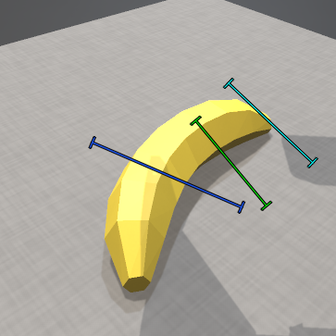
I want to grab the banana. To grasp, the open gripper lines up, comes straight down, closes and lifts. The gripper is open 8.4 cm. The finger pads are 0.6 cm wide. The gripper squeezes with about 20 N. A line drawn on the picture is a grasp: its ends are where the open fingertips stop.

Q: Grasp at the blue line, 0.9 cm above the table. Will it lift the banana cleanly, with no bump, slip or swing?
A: Yes.
